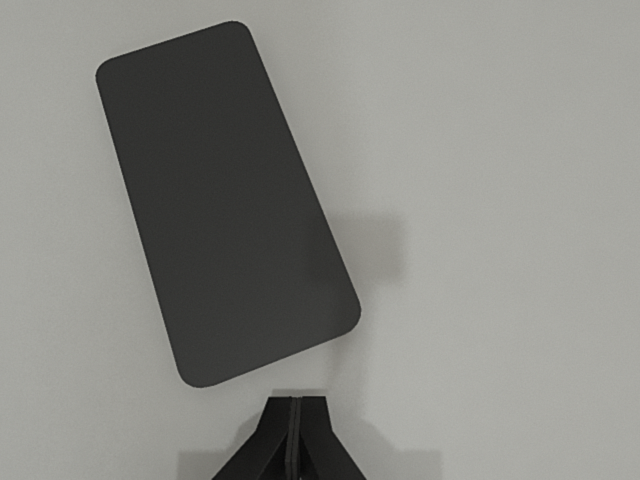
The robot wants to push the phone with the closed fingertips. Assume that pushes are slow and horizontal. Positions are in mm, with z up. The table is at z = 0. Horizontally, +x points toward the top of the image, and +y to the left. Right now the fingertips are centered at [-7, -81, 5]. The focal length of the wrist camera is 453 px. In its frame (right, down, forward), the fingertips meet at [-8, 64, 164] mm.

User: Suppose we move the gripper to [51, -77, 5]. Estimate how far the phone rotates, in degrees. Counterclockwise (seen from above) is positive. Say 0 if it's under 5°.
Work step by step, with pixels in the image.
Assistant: The push goes from [297, 418] to [289, 261].
In the image, it goes mostly up.
The center of mass is at [220, 187].
The push's line passes right of the center of mass.
Pushing up, right of the center of mass, turns it counterclockwise.
Answer: 8

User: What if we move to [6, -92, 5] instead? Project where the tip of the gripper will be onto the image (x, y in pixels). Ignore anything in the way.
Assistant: [327, 380]

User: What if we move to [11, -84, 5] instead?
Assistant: [306, 367]

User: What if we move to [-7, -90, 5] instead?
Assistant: [322, 418]
